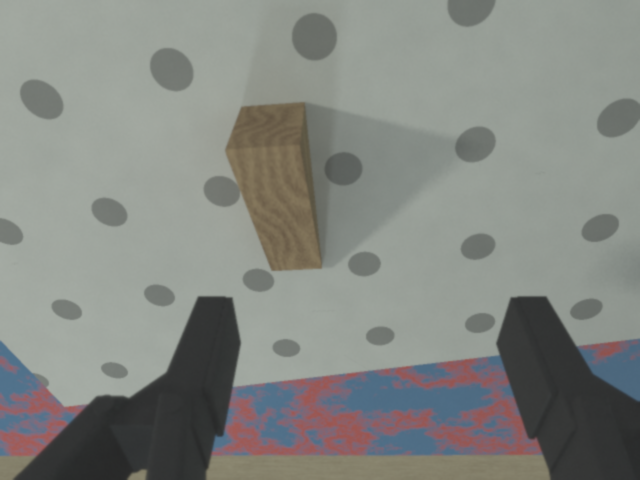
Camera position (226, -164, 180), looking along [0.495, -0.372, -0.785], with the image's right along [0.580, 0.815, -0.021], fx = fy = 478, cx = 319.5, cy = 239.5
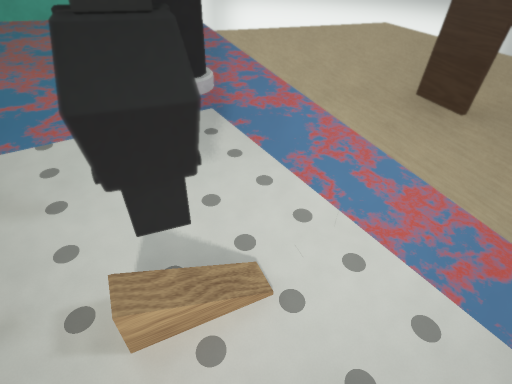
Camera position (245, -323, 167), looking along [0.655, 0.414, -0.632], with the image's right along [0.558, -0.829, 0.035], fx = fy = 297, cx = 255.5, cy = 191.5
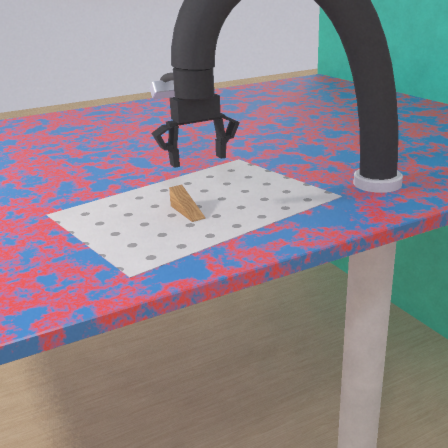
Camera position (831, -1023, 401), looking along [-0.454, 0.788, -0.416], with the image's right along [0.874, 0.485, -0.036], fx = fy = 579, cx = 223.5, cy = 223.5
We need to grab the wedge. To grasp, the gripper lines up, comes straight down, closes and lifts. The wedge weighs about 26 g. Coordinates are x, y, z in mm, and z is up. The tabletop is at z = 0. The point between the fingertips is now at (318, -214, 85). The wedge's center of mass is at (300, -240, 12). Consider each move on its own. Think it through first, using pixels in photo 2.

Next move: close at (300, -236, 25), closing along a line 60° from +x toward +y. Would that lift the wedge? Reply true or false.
Open fingertips: (156, 234) and (191, 349)
Their height above the table: 25 mm
Way in: clear.
The fingers overlap it by 5 mm from their tips.
Width at the pads: 25 mm
Once gripped, the pads press on it head-on.
Weight: about 26 g
Center of mass: (179, 299), 6 mm horizontally from the middle of where it's gripped
The pads can hold that.
Answer: true

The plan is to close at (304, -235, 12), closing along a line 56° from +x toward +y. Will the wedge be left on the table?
Open fingertips: (167, 242) and (192, 355)
Their height above the table: 12 mm
Way in: clear.
The fingers overlap it by 17 mm from their tips.
Width at the pads: 25 mm
Once gripped, the pads press on it head-on.
Weight: about 26 g
Center of mass: (179, 299), 1 mm horizontally from the middle of where it's gripped
The pads can hold that.
Answer: No
